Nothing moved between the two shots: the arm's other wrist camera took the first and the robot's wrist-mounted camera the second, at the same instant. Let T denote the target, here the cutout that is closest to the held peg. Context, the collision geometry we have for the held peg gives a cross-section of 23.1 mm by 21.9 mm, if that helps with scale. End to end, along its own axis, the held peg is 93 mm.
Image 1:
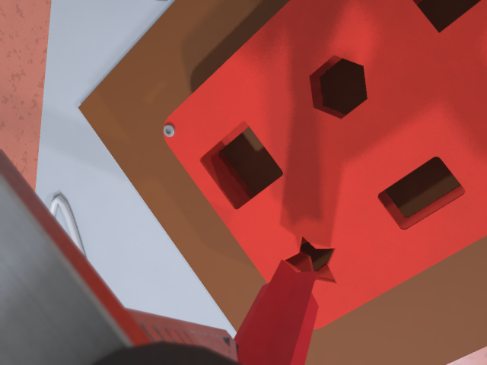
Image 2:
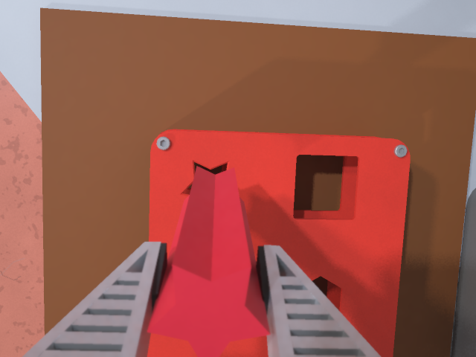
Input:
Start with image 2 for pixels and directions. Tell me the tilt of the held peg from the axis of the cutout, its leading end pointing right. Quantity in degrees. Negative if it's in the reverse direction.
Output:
5

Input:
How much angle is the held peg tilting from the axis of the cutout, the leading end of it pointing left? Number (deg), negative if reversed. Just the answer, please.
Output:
-5

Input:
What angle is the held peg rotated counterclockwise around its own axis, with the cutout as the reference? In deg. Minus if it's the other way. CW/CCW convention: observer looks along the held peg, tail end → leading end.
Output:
0

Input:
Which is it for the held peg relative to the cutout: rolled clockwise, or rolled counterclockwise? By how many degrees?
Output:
0°

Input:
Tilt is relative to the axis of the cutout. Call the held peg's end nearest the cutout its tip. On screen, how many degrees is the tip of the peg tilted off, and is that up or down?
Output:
5°, up

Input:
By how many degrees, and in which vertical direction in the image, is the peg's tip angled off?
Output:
5° up

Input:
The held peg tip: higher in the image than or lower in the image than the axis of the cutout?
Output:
higher
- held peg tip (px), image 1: (292, 287)
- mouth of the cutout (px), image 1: (311, 263)
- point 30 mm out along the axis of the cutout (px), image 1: (291, 290)
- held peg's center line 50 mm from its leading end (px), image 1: (264, 360)
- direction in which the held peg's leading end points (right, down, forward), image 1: [0.26, -0.20, 0.94]
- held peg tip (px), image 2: (214, 191)
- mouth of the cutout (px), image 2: (210, 185)
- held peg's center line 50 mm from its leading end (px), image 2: (212, 236)
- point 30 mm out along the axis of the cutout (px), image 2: (215, 197)
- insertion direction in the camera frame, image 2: [-0.13, -0.13, 0.98]
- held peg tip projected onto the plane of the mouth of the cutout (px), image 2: (210, 182)
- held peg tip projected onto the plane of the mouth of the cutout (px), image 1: (308, 265)

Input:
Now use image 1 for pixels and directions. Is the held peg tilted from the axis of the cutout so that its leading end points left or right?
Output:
left

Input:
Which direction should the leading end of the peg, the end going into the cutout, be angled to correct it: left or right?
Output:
right
